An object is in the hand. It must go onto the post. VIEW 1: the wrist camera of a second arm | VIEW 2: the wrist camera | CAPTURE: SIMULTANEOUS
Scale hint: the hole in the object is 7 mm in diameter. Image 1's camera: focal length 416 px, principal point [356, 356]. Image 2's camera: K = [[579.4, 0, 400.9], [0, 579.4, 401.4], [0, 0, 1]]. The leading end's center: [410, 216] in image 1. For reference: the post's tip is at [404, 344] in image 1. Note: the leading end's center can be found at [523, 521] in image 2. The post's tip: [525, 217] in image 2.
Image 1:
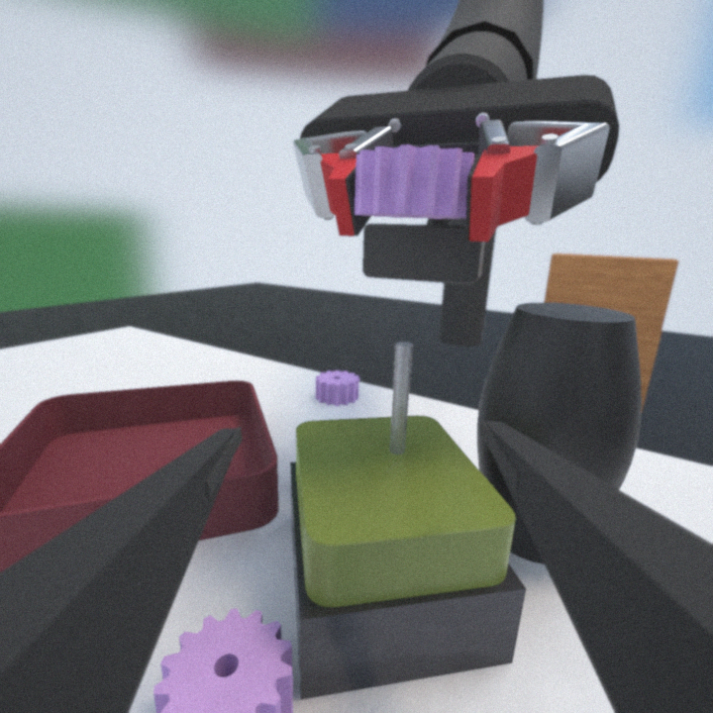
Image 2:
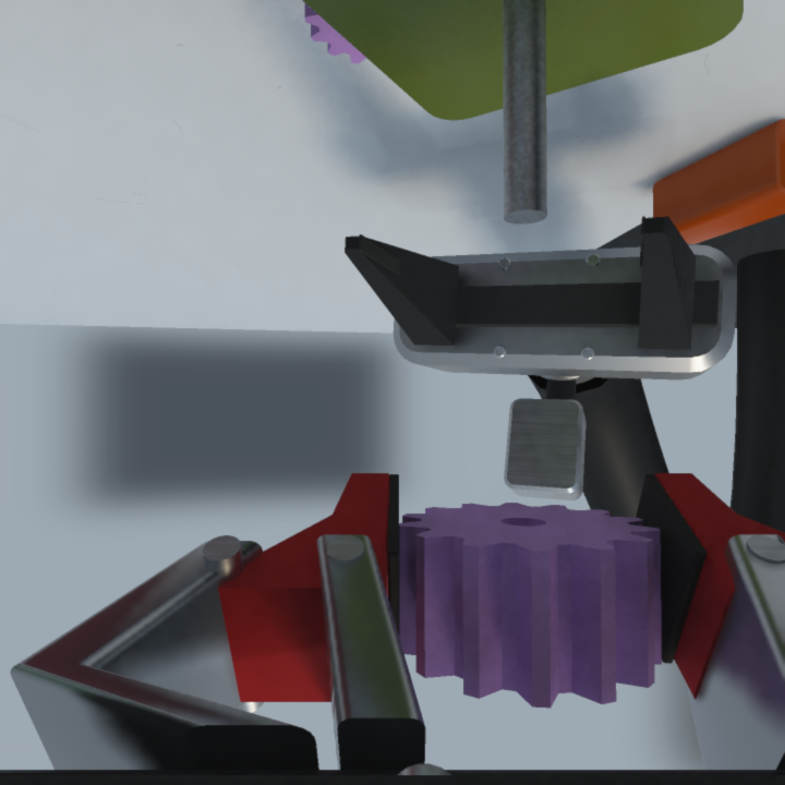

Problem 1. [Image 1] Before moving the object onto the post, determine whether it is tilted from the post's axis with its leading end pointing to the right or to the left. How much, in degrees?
0°
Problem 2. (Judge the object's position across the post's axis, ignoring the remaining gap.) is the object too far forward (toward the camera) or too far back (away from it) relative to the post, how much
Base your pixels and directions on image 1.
too far forward, 2.9 mm
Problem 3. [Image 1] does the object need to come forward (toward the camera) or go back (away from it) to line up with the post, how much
back, 2.9 mm
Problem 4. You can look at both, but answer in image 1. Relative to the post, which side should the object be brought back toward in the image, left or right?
Right
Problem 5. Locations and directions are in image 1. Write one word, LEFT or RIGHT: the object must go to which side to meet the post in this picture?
RIGHT
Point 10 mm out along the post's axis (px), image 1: [406, 318]
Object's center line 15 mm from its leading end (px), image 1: [414, 169]
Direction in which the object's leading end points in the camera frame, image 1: [-0.03, 0.96, 0.29]
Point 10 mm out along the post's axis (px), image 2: [525, 282]
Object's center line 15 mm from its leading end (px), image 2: [523, 619]
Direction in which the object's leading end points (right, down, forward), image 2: [0.00, -1.00, 0.02]
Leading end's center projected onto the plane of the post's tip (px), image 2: [521, 223]
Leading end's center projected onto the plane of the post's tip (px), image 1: [402, 346]
